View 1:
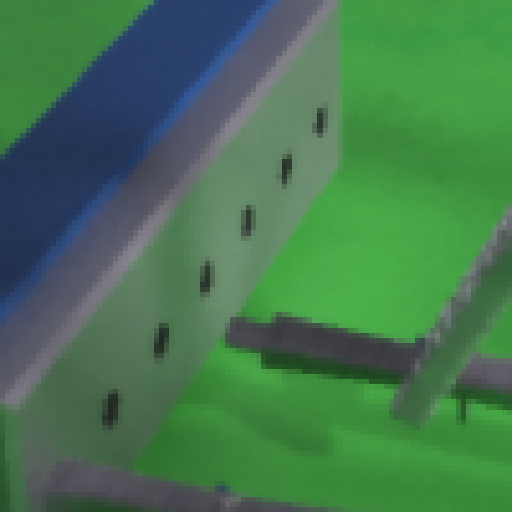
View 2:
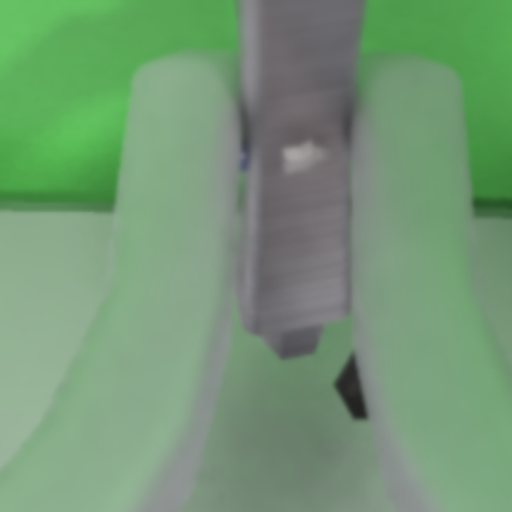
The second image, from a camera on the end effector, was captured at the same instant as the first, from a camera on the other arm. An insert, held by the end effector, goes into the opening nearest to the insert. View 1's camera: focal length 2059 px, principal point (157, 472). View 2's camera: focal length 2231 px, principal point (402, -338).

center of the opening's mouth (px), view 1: (161, 341)
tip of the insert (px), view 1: (230, 332)
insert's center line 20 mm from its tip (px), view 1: (400, 364)
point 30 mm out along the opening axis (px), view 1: (419, 382)
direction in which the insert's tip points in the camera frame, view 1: [-0.93, -0.20, 0.30]
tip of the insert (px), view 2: (292, 331)
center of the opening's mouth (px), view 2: (374, 384)
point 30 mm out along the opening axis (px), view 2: (404, 152)
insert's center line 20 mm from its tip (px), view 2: (296, 157)
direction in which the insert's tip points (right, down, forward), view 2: [-0.05, 0.66, 0.75]
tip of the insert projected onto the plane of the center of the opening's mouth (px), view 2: (290, 374)
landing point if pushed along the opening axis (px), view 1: (177, 323)
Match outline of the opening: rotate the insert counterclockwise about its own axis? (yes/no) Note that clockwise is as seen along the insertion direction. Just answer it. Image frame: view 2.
no
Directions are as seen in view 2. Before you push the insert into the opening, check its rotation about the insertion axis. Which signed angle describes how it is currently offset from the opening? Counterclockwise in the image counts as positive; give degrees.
+12.2°
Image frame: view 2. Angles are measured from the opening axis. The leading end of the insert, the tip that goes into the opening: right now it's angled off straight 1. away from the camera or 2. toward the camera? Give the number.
2
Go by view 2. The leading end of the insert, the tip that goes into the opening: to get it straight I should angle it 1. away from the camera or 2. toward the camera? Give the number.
1
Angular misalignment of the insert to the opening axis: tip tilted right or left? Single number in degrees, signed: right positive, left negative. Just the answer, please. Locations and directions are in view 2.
0.8
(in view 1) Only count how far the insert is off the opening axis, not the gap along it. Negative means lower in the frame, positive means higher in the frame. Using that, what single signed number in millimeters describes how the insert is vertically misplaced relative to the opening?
+2.2 mm
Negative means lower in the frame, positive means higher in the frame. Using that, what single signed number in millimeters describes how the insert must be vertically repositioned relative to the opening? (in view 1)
-2.2 mm
